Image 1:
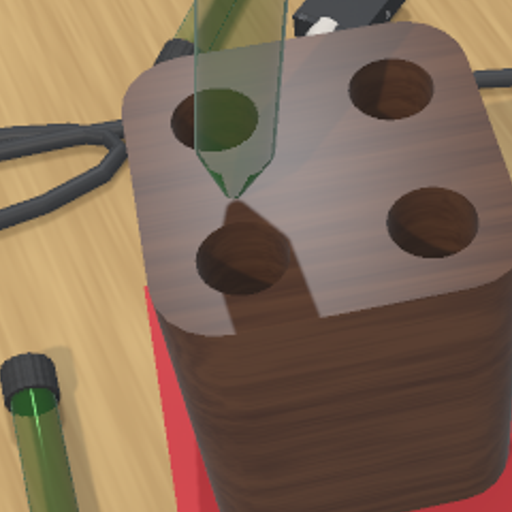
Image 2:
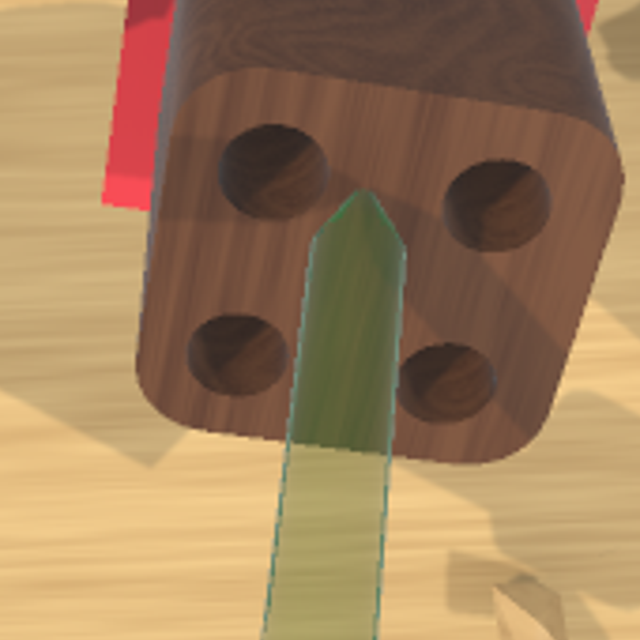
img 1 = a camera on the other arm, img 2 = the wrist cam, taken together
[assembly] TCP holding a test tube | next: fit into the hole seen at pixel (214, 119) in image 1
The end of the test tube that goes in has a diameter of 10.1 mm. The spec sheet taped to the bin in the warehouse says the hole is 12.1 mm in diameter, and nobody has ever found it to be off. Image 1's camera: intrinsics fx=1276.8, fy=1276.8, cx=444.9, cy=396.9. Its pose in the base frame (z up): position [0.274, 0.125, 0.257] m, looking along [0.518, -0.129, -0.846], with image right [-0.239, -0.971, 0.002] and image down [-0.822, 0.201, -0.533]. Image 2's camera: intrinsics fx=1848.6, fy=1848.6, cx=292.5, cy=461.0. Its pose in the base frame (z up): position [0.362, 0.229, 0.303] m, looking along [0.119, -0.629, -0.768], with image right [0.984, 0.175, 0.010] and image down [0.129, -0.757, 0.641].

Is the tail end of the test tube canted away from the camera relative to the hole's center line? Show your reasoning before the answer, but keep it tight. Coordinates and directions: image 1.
Tip at (232, 191)
30 mm back along its center line: (240, 20)
If it were straight, that would be at (195, 11)
The difference has a component of 13.4 px toward the camera
At about 6.13 px/mm, that's 13.4 / 6.13 = 2.2 mm
Its tail end leans asin(2.2 / 30) = 4° that way, so its tip points away from the camera
So: no
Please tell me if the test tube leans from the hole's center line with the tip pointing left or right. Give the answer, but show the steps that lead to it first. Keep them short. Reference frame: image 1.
Tip at (232, 191)
30 mm back along its center line: (240, 20)
If it were straight, that would be at (195, 11)
The difference has a component of 42.1 px right
At about 9.04 px/mm, that's 42.1 / 9.04 = 4.7 mm
Its tail end leans asin(4.7 / 30) = 9° that way, so its tip points left
So: left
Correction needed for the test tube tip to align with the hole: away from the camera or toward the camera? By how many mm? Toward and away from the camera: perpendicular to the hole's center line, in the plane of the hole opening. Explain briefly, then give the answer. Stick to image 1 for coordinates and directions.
Image 1: tip at (232, 191), hole at (214, 119)
Image 2: tip at (363, 197), hole at (496, 206)
Let g be the gap along the axis, d the offset away from image 1's camera, and s the offset to the right in image 1
s ≈ 0.4 mm
In image 1 it looks -9.4 mm out along the axis: 0.71 g + 0.7 d = -9.4
In image 2 it looks -14.0 mm across the axis (right is positive): 0.92 d - 0.38 s = -14.0
Solving: g = 1.6 mm, d = -15.1 mm
So: away, 15.1 mm
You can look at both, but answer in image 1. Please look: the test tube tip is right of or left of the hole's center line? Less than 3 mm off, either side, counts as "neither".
neither
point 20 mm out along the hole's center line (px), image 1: (190, 4)
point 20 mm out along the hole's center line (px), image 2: (515, 311)
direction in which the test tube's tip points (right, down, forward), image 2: [0.09, -0.74, 0.67]
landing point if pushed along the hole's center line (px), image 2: (362, 190)
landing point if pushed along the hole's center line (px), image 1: (234, 199)
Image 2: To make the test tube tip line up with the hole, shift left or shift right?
right
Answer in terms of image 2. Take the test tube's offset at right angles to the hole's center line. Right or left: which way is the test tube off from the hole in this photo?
It's off to the left.
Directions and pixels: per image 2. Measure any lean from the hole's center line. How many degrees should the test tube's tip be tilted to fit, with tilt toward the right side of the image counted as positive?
-7°
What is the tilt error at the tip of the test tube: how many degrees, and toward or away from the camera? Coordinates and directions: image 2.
7° toward the camera
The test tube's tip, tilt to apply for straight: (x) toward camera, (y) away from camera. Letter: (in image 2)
y
